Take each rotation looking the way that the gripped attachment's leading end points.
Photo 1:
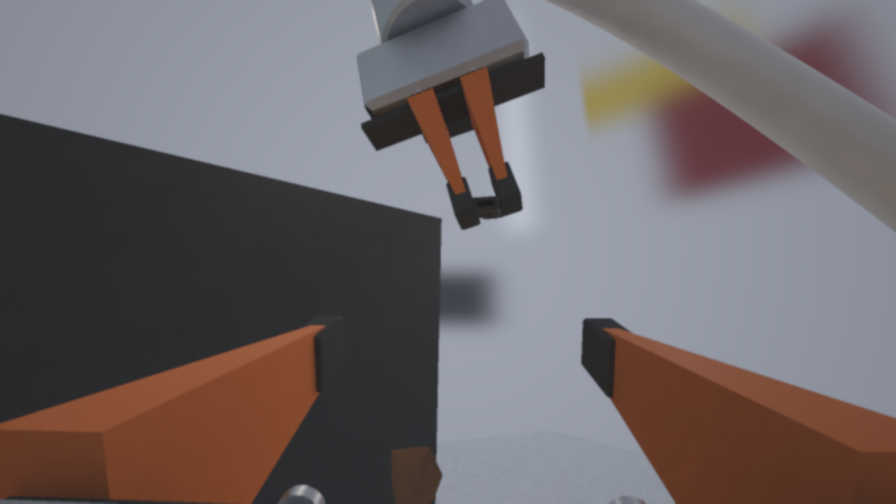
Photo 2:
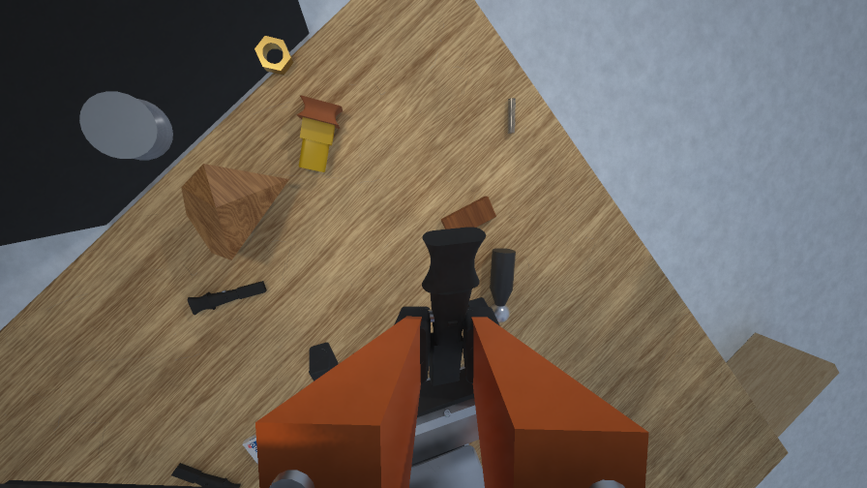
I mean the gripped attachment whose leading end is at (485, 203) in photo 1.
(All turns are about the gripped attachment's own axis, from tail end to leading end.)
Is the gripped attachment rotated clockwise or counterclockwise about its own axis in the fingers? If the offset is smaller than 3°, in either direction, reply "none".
counterclockwise
